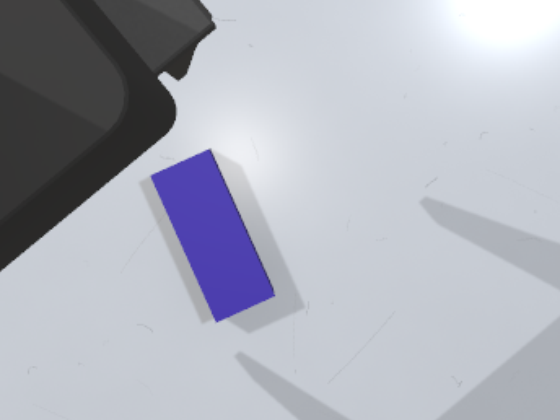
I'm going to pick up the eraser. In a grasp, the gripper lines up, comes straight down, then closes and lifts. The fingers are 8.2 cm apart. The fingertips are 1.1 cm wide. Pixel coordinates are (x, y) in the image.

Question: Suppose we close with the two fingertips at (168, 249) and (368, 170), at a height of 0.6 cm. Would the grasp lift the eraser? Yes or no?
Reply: Yes
